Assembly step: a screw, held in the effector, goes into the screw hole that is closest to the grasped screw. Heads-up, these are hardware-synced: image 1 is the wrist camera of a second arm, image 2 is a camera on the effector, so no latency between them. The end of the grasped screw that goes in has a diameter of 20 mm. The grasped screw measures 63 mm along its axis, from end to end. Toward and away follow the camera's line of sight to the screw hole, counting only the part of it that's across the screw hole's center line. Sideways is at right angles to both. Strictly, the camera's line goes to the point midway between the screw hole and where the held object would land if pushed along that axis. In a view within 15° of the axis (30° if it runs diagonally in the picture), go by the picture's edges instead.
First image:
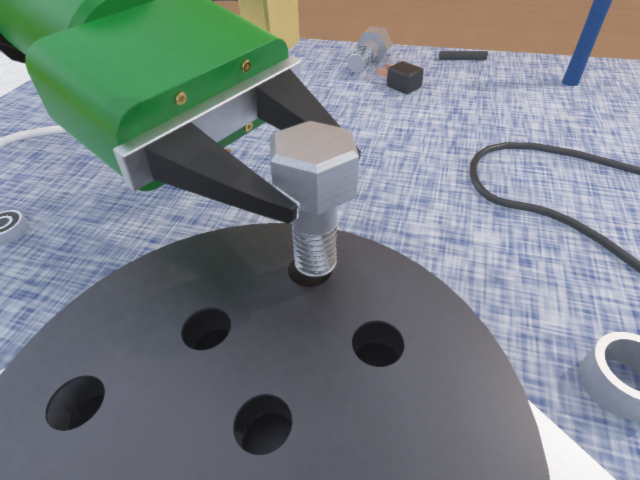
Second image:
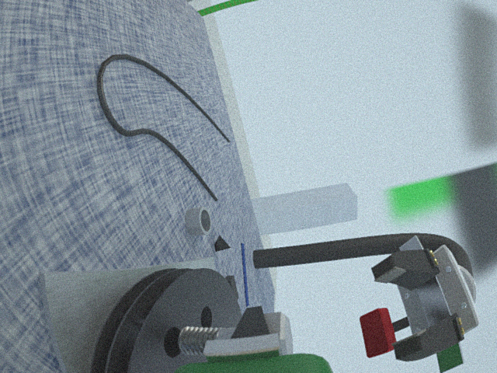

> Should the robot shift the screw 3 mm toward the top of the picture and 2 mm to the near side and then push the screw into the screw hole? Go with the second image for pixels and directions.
Not yet. That move goes the wrong way. Swing the screw's tail end 3 degrees toward the bottom of the picture and 3 degrees to the far side, pivoting on its tip. Move the screw 3 mm toward the bottom of the picture and 2 mm to the near side. Then guide it straight in.
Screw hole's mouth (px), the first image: [310, 269]
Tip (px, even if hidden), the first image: [315, 262]
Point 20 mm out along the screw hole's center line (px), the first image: [307, 240]
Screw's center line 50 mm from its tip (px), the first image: [313, 171]
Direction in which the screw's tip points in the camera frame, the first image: [0.01, 0.73, 0.68]
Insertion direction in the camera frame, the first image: [0.05, 0.70, 0.72]
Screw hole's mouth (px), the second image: [174, 342]
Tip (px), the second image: [186, 340]
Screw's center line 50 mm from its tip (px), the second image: [265, 342]
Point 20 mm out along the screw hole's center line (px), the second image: [202, 347]
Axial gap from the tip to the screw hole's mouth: 7 mm
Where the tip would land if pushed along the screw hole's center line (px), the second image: [176, 338]
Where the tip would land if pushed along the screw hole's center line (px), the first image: [316, 272]
